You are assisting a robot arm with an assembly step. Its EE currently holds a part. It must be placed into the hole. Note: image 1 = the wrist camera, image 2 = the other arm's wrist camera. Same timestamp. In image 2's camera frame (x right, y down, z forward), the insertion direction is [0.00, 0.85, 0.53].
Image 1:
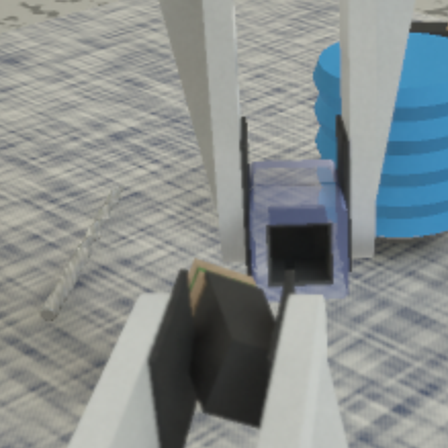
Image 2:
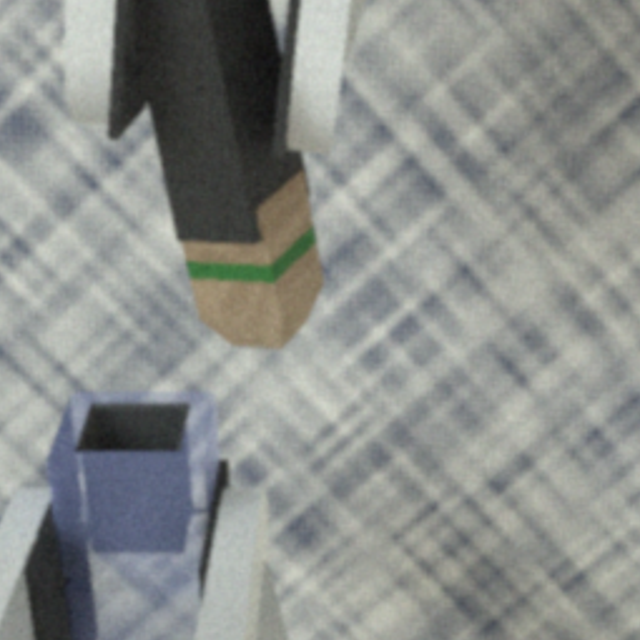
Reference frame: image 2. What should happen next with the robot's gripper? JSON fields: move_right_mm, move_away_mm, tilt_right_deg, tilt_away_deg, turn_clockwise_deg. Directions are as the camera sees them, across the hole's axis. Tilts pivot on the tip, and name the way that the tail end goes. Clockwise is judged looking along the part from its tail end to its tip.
{"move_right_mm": -14.1, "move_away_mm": 0.4, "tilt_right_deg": 9, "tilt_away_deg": 0, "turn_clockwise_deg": -24}
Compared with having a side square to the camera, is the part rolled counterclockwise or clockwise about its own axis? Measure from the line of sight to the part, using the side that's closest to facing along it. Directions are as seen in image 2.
clockwise
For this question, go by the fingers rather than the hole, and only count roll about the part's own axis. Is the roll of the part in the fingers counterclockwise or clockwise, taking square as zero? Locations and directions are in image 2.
clockwise
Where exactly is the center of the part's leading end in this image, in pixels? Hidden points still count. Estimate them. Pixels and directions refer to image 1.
[209, 287]
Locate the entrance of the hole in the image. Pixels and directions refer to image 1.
[300, 255]
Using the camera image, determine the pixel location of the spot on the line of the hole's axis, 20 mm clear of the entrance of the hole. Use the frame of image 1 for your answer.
[305, 299]
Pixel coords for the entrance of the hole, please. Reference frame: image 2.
[134, 426]
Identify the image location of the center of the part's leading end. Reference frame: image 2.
[269, 334]
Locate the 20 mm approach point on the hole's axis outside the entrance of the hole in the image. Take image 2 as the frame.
[116, 240]
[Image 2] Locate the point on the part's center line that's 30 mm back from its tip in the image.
[205, 29]
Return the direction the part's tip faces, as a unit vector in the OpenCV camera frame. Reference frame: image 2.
[0.15, 0.83, 0.54]
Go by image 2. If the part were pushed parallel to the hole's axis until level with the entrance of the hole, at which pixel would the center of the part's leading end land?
[273, 420]
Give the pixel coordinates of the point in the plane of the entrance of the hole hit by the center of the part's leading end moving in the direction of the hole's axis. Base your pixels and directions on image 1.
[211, 266]
